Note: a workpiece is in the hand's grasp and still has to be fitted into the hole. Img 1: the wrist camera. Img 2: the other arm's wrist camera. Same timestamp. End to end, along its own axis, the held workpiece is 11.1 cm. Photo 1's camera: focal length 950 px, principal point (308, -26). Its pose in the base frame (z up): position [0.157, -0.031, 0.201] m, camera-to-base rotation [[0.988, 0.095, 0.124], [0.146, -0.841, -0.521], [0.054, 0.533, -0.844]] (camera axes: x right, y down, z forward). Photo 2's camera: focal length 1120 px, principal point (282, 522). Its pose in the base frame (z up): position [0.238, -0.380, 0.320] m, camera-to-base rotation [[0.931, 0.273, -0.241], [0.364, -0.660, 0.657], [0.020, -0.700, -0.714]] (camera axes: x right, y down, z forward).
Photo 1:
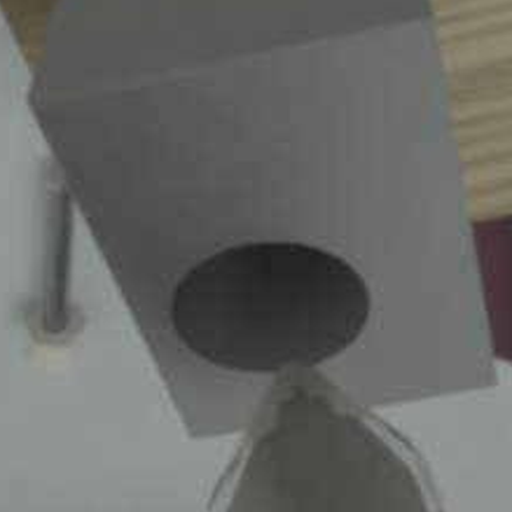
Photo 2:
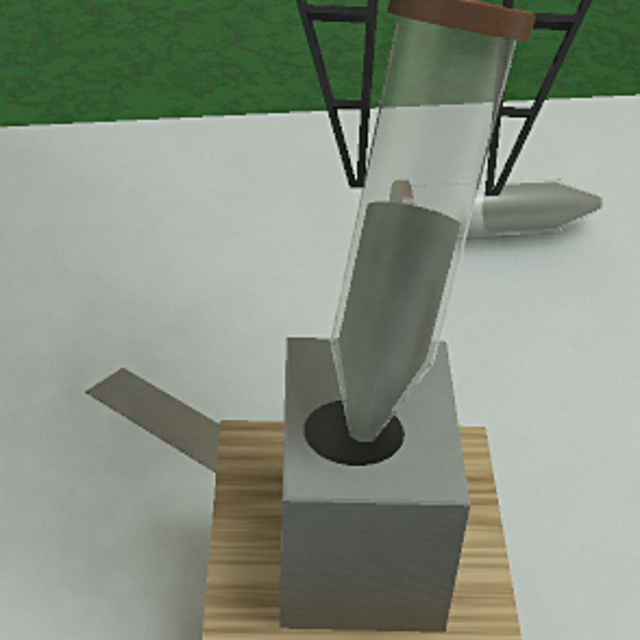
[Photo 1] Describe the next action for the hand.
Swing the workpiece's tail end 5° left and 19° to the far side, pivoting on its leading end. Move the workpiece 3.3 mm left and 8.5 mm to the near side. Then push it straight in.
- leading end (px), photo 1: (296, 382)
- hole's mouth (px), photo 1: (270, 310)
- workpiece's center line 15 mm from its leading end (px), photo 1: (311, 456)
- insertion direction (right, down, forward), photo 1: [-0.05, -0.53, 0.84]
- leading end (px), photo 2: (361, 436)
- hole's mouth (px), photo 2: (353, 431)
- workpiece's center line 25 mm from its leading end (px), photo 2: (381, 351)
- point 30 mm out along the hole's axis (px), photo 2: (361, 346)
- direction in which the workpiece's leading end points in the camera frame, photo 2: [-0.18, 0.87, 0.46]
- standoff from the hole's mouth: 6.0 mm
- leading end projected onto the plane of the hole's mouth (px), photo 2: (360, 452)
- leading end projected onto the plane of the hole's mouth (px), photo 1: (294, 346)

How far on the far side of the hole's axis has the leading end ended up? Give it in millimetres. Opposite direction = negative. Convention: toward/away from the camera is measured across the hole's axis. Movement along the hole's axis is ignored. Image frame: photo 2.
-8.8

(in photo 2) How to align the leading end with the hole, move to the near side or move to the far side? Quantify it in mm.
far side, 8.8 mm
